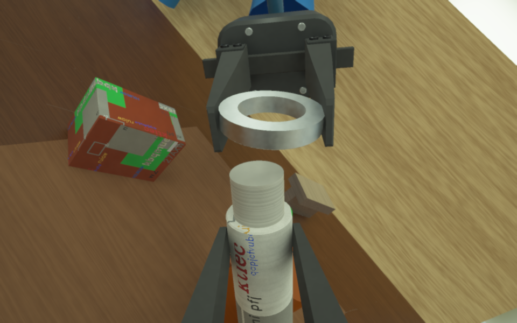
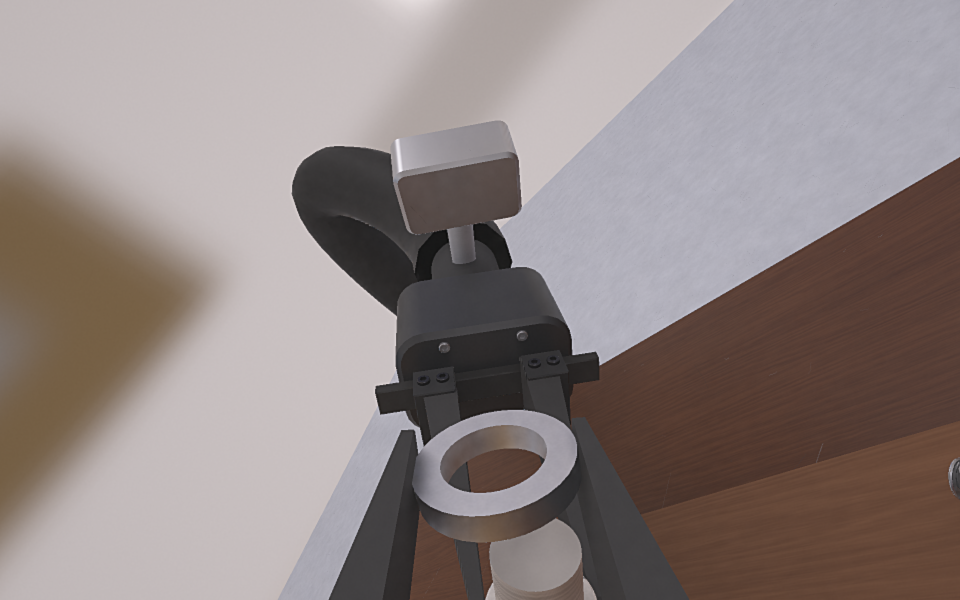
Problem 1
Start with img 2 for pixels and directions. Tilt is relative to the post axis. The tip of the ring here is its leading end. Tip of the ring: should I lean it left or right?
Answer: Left.
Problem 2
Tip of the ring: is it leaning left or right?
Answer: Right.
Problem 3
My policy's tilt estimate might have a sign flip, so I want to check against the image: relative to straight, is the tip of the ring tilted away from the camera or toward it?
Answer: The tip is tilted toward the camera.
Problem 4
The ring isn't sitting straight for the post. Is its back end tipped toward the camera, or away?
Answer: Away
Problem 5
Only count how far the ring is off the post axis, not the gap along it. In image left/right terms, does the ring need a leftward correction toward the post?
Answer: No
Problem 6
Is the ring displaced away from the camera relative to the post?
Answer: Yes
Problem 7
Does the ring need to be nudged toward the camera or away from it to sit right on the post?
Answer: Toward it
